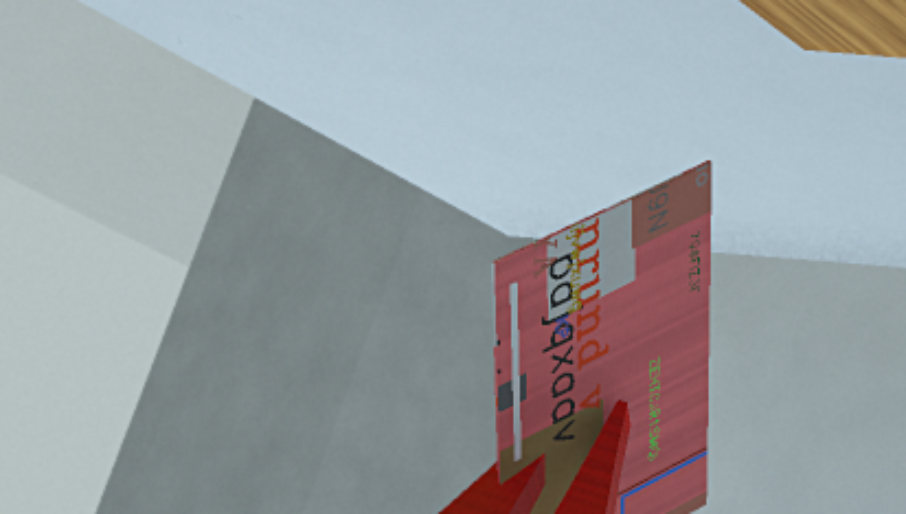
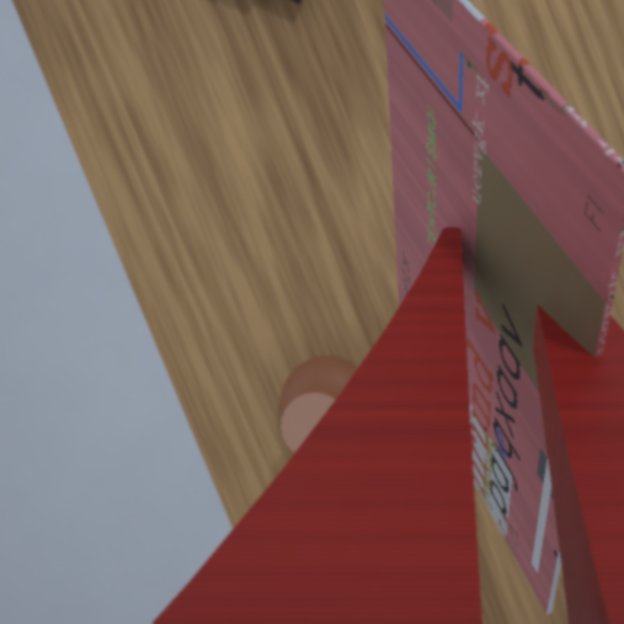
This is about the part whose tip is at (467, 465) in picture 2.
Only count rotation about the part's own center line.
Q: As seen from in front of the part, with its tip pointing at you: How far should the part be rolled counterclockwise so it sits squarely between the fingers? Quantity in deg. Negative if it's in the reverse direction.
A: 25.3
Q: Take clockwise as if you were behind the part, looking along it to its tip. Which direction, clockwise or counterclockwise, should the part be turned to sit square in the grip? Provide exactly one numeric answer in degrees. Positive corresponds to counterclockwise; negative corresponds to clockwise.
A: -25.3
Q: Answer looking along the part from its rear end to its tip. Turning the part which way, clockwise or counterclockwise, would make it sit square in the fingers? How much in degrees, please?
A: clockwise, 25.3°
